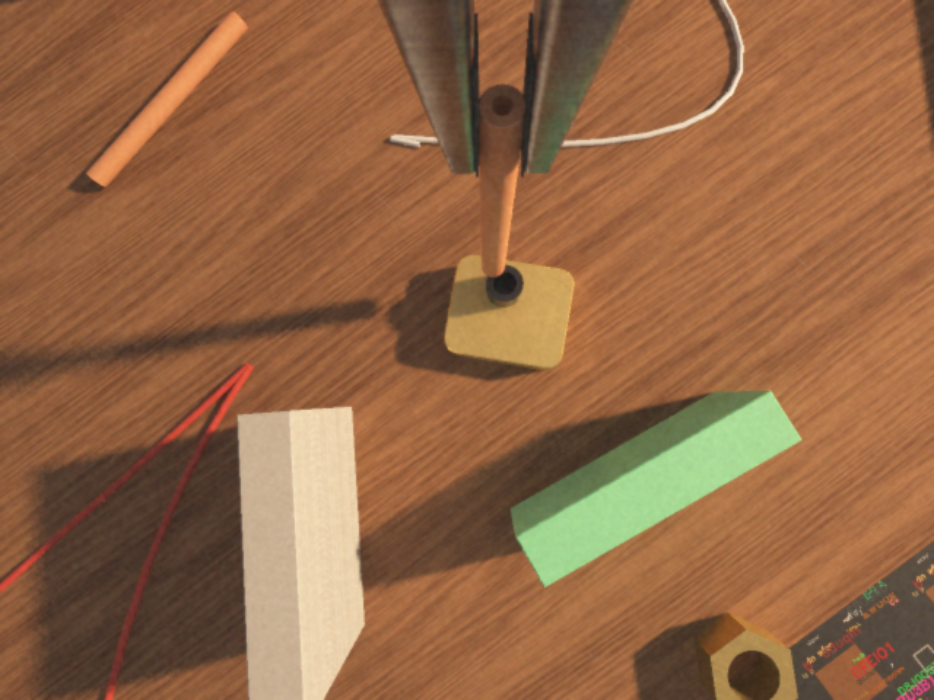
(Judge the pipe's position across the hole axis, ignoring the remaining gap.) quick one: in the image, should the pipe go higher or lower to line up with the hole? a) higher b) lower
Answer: b
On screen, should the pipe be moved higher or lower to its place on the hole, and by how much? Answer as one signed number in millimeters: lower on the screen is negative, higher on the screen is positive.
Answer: -7.1 mm
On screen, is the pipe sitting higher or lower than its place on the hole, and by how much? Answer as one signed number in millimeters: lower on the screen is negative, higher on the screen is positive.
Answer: +7.1 mm
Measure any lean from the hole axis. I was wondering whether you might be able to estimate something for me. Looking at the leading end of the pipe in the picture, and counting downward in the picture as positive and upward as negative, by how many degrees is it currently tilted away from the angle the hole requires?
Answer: +2°
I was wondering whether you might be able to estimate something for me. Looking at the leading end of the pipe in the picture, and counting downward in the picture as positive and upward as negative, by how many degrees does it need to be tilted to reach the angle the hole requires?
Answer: -2°
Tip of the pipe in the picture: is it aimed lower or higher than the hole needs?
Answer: lower
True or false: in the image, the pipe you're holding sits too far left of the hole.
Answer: True
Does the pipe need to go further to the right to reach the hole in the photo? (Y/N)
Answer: Y
